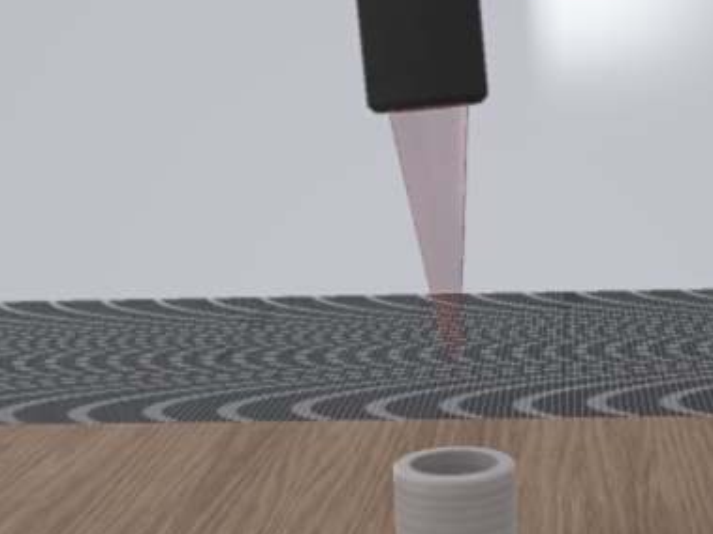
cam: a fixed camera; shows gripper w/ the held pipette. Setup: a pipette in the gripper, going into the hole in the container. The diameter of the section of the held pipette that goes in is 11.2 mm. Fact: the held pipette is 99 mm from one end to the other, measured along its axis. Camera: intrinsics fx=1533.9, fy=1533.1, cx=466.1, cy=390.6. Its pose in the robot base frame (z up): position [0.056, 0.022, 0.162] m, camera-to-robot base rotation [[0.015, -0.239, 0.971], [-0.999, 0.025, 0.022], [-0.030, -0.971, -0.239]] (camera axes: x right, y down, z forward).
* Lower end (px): (452, 352)
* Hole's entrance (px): (453, 462)
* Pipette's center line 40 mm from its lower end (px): (424, 63)
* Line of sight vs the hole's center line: 74°
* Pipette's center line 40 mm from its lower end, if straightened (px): (442, 61)
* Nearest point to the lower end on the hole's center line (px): (450, 365)
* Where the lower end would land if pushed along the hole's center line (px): (455, 446)
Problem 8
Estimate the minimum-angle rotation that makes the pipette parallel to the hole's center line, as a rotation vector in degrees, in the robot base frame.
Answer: [4, -5, 0]
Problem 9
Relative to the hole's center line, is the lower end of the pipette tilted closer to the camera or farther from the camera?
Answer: Closer
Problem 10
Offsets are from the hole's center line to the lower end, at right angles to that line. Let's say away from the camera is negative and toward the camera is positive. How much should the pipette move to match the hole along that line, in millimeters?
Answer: +8.0 mm
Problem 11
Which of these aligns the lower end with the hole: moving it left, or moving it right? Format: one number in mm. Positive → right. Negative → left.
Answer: -0.3
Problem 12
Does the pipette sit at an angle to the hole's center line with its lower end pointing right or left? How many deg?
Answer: Right, 4°
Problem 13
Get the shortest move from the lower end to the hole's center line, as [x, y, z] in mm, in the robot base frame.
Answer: [-8.0, 0.0, 0.0]
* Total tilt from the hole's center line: 6°
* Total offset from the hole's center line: 8.0 mm
